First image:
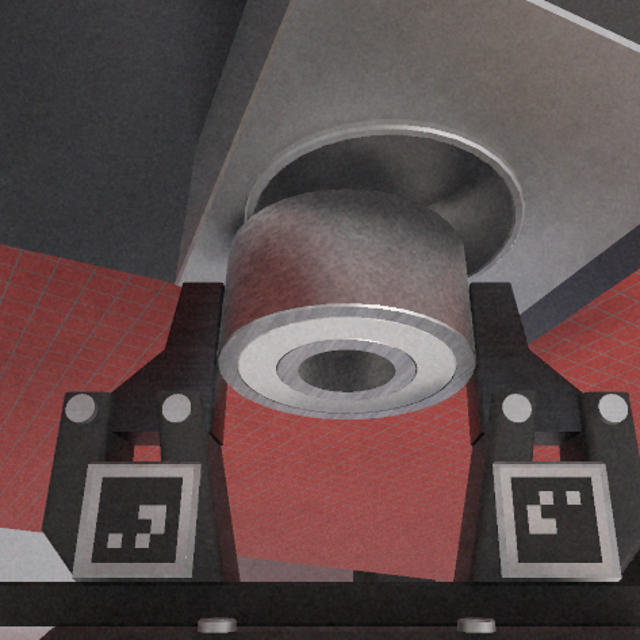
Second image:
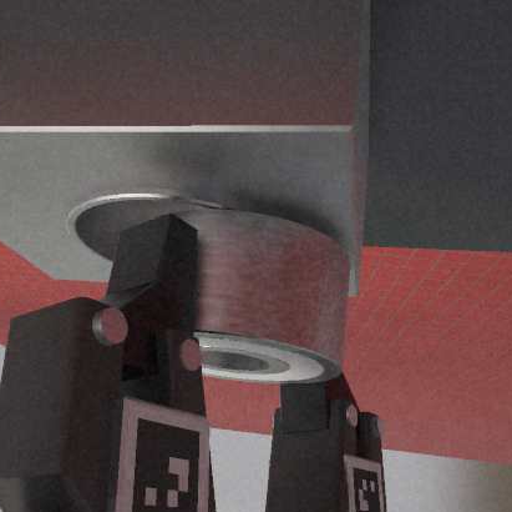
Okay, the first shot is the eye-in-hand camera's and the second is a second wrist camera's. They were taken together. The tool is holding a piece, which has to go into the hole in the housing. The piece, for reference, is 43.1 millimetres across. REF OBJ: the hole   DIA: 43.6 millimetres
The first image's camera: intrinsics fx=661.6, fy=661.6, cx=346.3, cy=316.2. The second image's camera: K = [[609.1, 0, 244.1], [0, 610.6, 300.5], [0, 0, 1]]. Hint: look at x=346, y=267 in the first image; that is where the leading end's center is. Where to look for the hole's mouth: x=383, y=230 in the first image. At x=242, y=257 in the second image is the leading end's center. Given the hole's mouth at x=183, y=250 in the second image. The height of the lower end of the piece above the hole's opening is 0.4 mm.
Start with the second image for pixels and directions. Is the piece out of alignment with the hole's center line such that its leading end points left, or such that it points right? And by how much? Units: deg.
0°
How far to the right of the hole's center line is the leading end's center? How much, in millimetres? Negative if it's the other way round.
+11.9
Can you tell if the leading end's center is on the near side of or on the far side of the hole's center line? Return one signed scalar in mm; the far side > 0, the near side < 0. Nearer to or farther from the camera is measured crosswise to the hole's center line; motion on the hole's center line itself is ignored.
-2.1
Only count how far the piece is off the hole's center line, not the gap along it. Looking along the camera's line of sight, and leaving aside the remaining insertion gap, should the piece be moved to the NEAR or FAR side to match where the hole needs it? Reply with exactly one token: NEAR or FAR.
FAR
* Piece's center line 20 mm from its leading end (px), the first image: x=346, y=365
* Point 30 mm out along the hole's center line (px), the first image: x=388, y=392
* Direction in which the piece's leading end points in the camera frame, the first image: [0.00, -0.86, 0.51]
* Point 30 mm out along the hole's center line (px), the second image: x=159, y=397
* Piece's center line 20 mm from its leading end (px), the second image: x=229, y=354
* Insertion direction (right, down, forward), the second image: [0.12, -0.95, 0.29]
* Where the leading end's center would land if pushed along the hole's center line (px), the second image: x=242, y=255
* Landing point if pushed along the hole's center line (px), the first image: x=346, y=265
